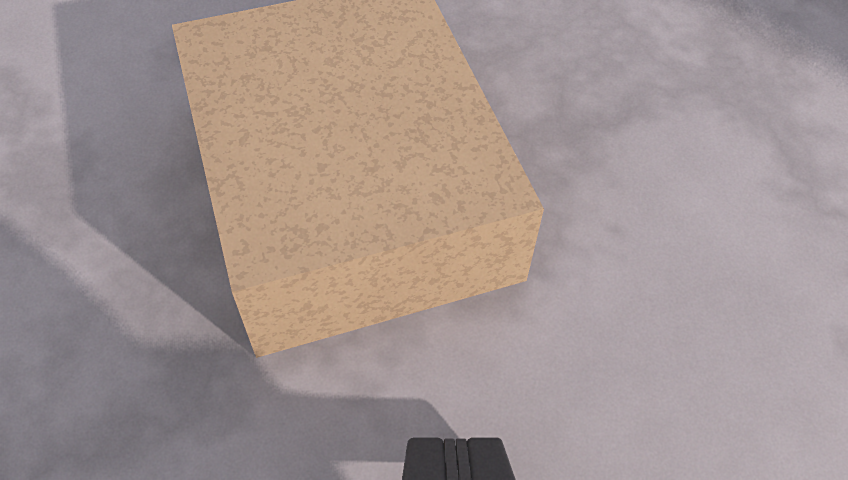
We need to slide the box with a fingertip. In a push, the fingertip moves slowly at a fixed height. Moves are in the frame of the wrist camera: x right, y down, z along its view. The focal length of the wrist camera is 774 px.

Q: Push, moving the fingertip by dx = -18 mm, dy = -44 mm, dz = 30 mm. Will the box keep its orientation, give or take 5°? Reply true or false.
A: true

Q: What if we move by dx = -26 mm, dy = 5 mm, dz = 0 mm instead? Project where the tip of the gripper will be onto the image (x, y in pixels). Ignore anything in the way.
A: (338, 476)

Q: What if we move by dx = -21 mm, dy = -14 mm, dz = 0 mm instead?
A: (358, 393)
